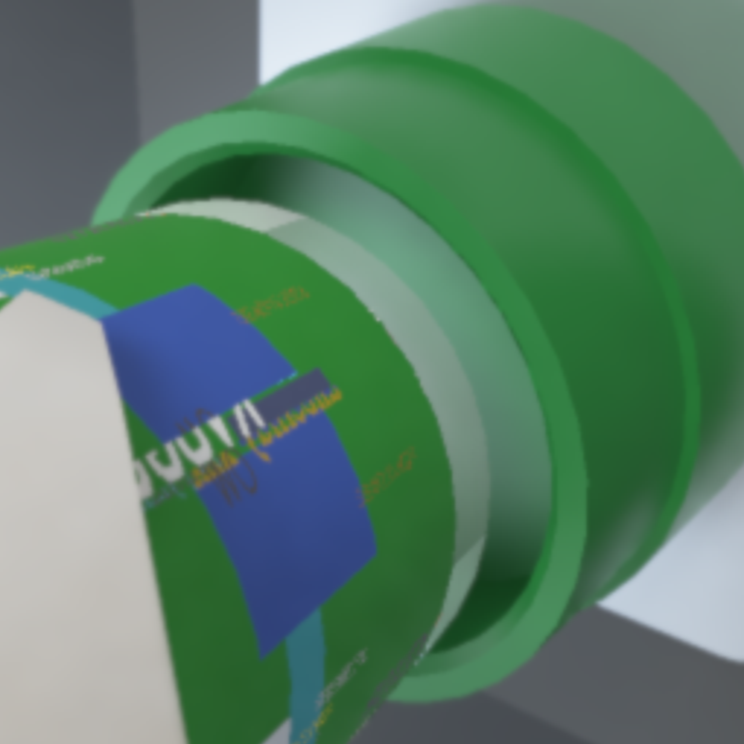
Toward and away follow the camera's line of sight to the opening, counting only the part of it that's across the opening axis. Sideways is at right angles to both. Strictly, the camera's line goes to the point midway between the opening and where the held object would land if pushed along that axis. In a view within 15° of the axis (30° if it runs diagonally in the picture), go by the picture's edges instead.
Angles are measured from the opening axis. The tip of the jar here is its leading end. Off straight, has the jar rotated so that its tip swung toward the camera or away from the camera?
Away from the camera
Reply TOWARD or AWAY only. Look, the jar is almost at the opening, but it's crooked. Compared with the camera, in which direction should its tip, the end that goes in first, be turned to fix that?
TOWARD
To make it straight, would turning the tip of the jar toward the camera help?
Yes
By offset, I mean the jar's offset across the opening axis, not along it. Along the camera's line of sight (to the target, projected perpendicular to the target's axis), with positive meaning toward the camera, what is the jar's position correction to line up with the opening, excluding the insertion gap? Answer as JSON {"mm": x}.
{"mm": -6}
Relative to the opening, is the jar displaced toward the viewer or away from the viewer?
Toward the viewer
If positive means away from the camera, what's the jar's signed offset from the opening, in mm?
-6 mm
